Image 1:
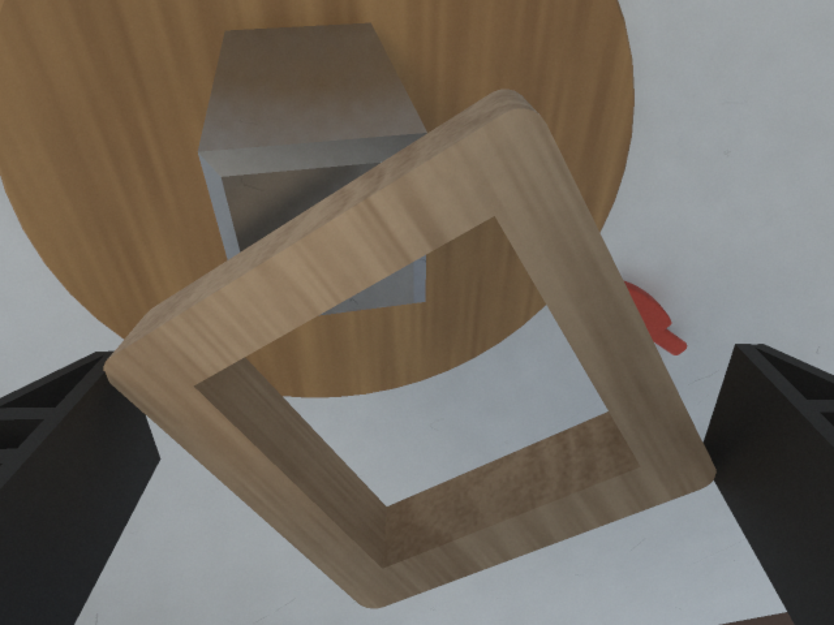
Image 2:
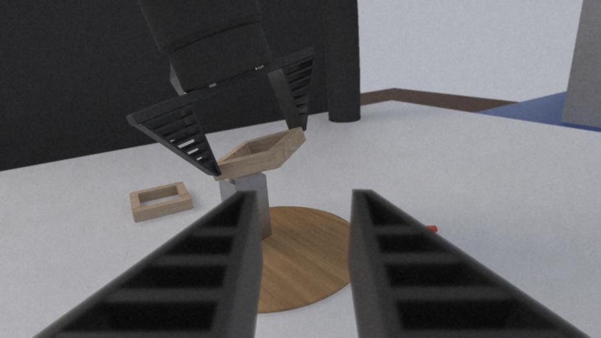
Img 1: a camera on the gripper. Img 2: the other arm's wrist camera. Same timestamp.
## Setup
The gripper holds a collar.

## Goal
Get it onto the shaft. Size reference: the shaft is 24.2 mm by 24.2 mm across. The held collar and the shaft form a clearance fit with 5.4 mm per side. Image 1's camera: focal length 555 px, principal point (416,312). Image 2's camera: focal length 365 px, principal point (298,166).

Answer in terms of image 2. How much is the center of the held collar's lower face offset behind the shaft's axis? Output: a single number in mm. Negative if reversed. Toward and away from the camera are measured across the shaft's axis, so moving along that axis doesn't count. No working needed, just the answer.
-7.0
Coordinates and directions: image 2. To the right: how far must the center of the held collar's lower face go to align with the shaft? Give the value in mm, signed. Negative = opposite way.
-15.0
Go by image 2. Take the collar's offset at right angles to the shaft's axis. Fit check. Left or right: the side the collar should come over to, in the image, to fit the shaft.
Left
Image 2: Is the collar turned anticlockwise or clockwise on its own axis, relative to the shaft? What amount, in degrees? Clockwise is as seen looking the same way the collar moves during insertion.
31° anticlockwise
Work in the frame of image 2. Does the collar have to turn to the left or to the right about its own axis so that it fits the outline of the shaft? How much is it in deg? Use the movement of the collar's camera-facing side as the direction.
31° left
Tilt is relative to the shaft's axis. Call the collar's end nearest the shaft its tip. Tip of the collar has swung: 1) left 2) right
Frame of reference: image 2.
2
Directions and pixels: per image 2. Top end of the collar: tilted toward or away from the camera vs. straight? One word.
away
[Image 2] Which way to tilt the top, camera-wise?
Toward the camera.
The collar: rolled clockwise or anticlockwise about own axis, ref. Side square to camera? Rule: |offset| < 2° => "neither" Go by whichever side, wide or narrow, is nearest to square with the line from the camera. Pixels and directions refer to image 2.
clockwise
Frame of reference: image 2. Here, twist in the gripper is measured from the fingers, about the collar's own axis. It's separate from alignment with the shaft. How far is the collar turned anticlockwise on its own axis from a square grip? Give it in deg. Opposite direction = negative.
31
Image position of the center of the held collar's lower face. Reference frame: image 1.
(426,372)
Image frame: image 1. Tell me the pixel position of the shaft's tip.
(329,247)
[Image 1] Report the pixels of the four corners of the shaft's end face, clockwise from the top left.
(220,176), (413,159), (414,301), (258,321)
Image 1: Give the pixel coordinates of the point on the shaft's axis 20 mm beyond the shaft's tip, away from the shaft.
(346,369)
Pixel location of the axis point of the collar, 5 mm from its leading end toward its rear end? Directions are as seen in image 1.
(426,398)
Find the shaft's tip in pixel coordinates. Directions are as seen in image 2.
(241,172)
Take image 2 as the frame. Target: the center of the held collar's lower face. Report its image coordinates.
(262,159)
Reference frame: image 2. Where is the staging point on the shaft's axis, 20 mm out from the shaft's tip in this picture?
(237,144)
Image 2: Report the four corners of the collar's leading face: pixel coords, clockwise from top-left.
(213,182), (249,153), (307,139), (279,168)
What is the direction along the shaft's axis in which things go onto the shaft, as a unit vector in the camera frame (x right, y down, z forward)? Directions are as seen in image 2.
[0.06, 0.94, 0.33]
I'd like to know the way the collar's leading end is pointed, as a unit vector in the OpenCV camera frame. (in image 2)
[0.33, 0.90, 0.29]
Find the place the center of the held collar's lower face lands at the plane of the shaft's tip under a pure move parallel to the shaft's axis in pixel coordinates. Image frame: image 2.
(263,173)
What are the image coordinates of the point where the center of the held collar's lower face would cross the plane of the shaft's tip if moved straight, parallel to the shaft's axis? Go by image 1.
(411,320)
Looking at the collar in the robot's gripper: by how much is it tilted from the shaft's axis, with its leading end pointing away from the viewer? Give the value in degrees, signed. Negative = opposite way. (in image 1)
12
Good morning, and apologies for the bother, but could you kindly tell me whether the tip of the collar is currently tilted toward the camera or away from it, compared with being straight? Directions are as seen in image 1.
Away
